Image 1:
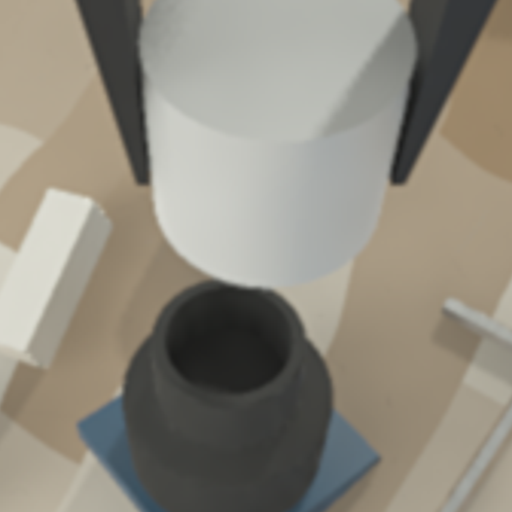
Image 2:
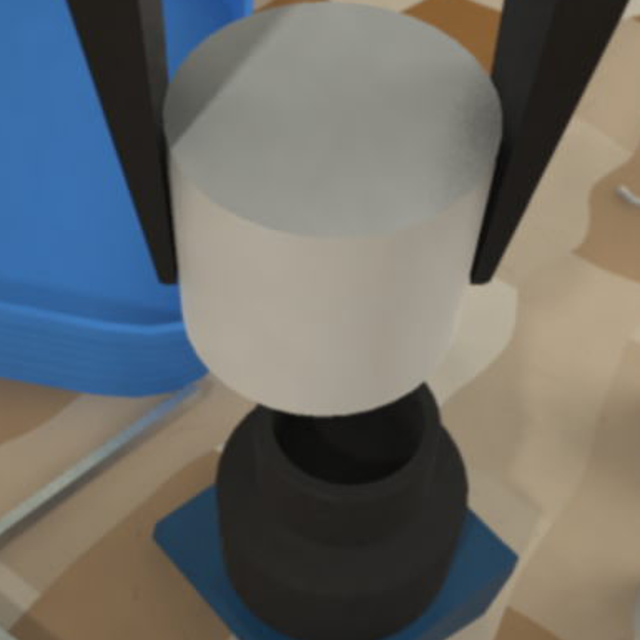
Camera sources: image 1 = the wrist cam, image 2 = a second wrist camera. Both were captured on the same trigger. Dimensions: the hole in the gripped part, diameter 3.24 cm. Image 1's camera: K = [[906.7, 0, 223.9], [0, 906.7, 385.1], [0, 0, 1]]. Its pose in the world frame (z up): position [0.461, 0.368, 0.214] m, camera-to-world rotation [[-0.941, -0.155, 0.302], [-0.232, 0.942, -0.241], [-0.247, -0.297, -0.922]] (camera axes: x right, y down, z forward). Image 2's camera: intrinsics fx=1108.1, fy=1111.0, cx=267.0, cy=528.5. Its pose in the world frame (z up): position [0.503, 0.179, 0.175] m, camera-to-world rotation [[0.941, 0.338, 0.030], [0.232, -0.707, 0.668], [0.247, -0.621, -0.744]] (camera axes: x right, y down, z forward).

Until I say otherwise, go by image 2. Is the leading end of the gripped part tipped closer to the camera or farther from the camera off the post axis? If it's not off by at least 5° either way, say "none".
none
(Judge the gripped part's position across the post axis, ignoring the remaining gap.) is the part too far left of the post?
yes
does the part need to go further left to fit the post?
no
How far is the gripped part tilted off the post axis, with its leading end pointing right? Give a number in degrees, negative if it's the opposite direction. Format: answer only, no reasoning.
0
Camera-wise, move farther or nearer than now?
Farther
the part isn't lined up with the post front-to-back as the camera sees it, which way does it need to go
back, away from the camera
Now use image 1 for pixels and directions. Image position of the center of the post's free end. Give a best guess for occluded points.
(229, 339)
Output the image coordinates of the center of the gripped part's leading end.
(267, 196)
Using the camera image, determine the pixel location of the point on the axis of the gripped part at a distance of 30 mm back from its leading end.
(276, 47)
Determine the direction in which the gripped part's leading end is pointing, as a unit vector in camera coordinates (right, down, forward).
[0.00, 0.48, 0.88]
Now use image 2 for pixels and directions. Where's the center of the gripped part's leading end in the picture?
(320, 302)
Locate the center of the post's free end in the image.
(348, 418)
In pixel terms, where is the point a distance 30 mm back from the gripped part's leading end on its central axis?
(331, 121)
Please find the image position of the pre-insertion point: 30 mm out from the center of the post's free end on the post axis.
(359, 299)
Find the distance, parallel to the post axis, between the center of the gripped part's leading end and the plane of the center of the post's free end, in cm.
3.54 cm
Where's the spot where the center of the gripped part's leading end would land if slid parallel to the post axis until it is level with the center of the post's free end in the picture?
(313, 444)
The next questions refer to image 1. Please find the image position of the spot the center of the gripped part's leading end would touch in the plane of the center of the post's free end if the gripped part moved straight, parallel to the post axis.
(258, 318)
